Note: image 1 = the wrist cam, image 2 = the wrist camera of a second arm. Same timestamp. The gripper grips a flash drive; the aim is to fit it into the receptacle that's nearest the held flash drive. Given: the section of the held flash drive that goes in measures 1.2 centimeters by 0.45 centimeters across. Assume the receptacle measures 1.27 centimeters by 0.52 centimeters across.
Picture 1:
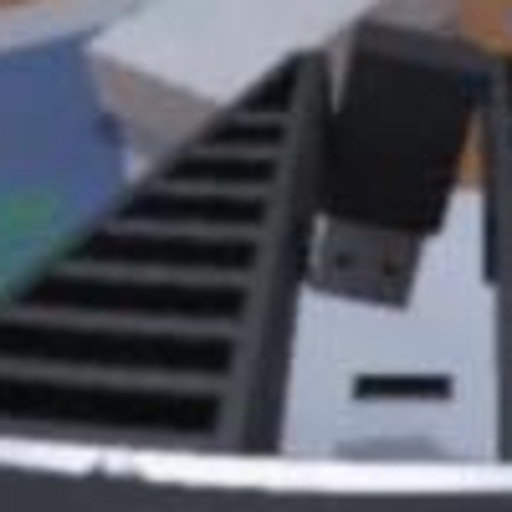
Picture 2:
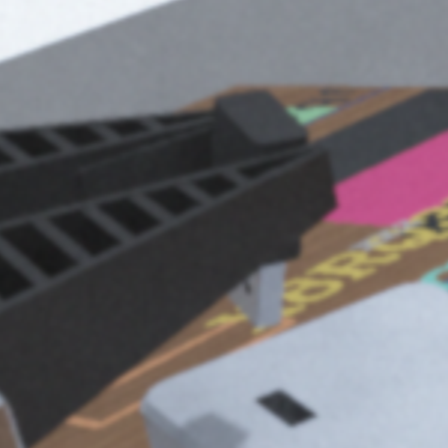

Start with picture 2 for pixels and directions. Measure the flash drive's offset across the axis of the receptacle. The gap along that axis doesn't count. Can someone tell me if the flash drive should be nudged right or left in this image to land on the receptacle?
It should be nudged right.
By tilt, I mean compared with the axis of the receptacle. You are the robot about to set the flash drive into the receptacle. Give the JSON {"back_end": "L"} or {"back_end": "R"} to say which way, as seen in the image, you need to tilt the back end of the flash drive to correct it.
{"back_end": "L"}
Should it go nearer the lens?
Yes
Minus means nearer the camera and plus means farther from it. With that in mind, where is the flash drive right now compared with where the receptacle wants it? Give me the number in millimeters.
+4.4 mm
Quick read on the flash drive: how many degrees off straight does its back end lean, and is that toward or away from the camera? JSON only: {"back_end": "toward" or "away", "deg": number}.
{"back_end": "toward", "deg": 9}
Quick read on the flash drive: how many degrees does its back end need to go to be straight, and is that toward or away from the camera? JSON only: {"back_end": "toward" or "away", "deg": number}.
{"back_end": "away", "deg": 9}
